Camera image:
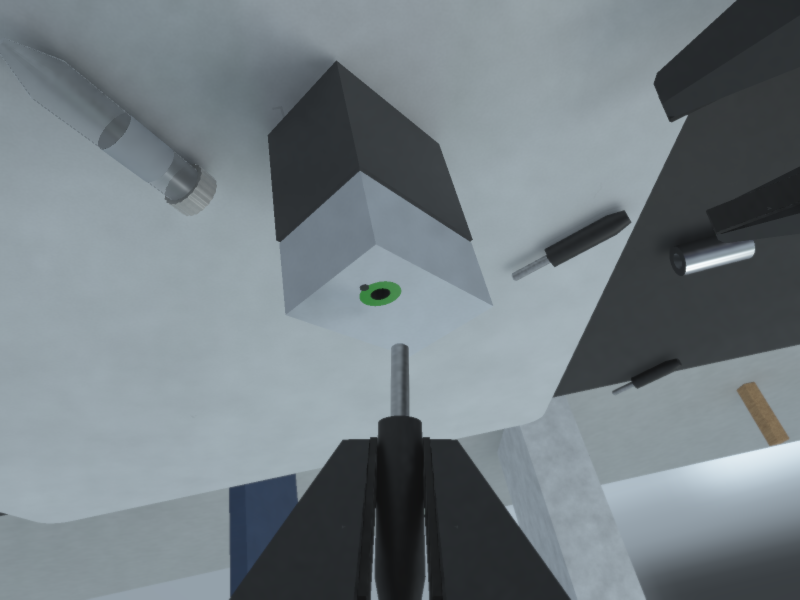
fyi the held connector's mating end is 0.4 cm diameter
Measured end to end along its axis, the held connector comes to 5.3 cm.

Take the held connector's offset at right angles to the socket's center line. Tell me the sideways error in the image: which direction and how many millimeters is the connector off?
Right, 1.8 mm
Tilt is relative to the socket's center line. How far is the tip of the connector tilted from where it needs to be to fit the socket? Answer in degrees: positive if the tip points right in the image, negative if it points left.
+11°
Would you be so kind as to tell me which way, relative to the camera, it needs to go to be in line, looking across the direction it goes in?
Toward the camera
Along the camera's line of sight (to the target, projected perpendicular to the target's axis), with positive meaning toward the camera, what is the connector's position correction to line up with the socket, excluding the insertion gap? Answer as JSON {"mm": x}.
{"mm": 6.3}
